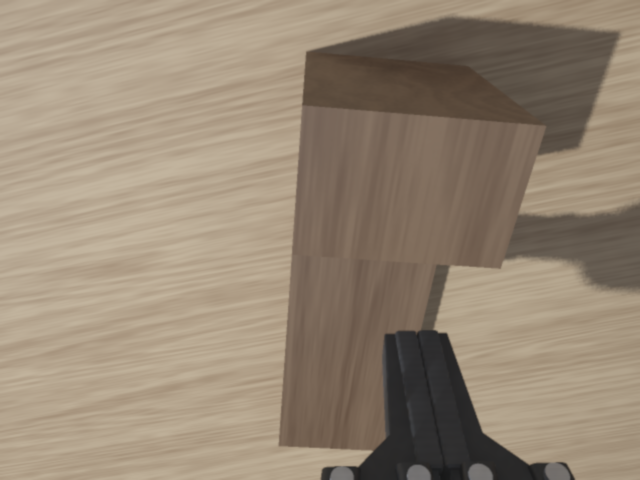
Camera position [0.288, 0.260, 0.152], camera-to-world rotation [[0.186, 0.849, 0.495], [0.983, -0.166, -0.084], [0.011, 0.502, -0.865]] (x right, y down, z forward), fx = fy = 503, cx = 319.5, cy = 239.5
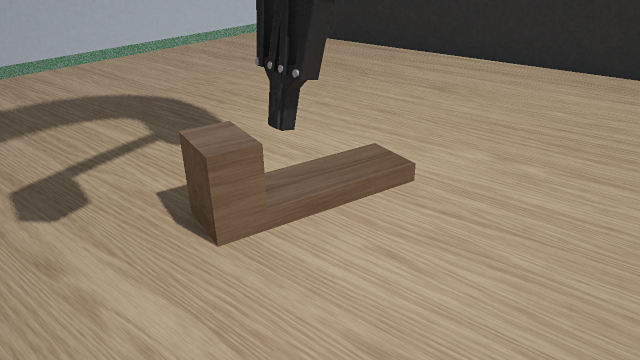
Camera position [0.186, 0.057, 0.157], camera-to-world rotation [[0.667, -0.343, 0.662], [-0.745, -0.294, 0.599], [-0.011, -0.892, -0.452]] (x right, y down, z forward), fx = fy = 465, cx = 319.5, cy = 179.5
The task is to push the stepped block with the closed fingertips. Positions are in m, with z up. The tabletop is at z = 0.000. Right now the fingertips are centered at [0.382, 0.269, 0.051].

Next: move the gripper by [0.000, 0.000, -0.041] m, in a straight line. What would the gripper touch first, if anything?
The stepped block

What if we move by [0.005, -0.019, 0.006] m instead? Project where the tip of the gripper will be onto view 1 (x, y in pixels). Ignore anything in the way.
[346, 386]
